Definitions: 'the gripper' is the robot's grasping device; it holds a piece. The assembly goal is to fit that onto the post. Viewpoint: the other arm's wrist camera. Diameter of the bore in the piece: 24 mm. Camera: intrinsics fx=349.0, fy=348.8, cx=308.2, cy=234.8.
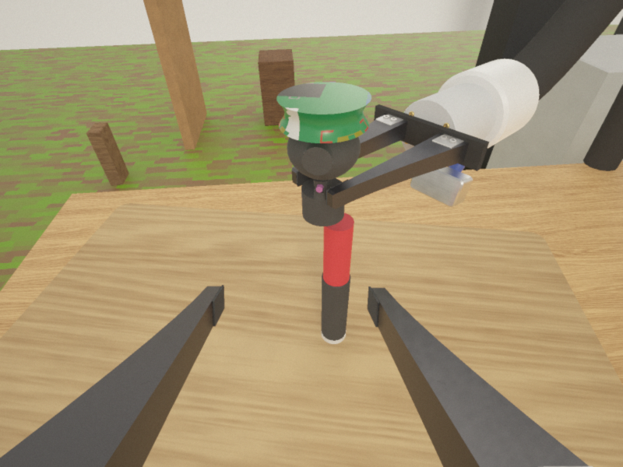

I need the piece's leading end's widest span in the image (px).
42 px

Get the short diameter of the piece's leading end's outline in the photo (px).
25 px

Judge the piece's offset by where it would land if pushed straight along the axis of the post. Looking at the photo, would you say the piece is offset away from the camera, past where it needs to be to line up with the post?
No

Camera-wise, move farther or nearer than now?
Farther

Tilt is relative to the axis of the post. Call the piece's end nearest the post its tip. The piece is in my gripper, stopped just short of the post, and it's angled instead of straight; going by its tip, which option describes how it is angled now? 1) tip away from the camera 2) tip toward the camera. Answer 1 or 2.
2

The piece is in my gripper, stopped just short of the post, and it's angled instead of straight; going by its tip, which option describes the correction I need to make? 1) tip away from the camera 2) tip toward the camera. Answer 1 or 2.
1

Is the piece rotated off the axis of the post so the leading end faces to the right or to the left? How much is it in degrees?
0 degrees

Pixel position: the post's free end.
(338, 221)

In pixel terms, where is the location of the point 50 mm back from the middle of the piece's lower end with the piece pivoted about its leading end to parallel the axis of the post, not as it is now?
(323, 152)

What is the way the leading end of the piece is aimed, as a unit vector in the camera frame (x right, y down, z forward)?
[0.02, 0.76, 0.64]

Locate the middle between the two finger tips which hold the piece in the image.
(311, 188)

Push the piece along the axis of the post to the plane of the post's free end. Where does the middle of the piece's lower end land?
(323, 228)

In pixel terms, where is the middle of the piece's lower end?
(323, 213)

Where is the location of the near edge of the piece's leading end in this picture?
(322, 226)

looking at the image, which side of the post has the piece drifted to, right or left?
left

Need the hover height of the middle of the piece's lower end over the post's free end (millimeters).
14.0 mm
